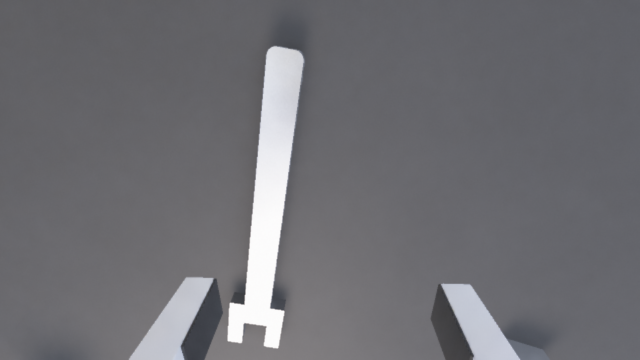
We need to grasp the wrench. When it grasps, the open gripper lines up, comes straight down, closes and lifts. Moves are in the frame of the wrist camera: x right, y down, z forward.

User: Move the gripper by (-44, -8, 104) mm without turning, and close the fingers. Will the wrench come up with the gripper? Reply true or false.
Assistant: true

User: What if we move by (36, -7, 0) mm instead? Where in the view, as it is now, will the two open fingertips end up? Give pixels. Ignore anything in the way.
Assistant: (334, 274) and (551, 279)

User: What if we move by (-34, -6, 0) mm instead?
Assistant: (111, 276) and (323, 282)

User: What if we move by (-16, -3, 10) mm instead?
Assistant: (185, 276) and (377, 281)

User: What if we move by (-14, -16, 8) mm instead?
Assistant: (187, 239) and (382, 243)
